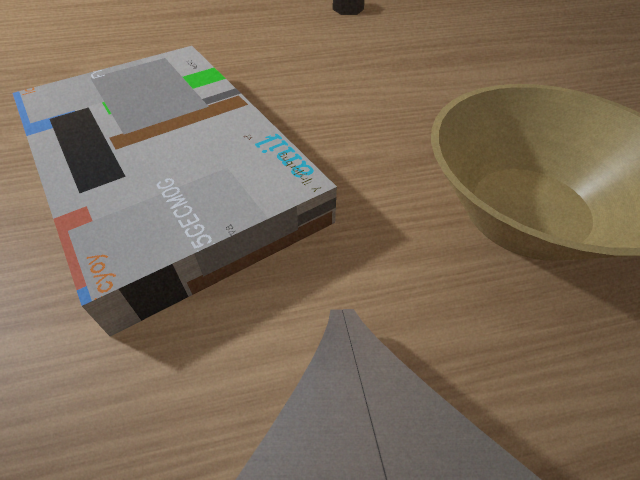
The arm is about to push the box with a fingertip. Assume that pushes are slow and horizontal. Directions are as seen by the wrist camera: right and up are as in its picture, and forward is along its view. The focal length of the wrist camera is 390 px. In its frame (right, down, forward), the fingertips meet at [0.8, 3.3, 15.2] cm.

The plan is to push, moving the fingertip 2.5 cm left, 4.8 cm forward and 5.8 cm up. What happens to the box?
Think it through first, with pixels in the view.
The push goes from [341, 323] to [287, 190].
In the view, it goes mostly up.
The center of mass is at [161, 153]. Projected to the push's height, it's at [164, 160].
The push's line passes right of the center of mass.
Pushing up, right of the center of mass, turns it counterclockwise.
Answer: It slides, and turns counterclockwise by about 10° (seen from above).
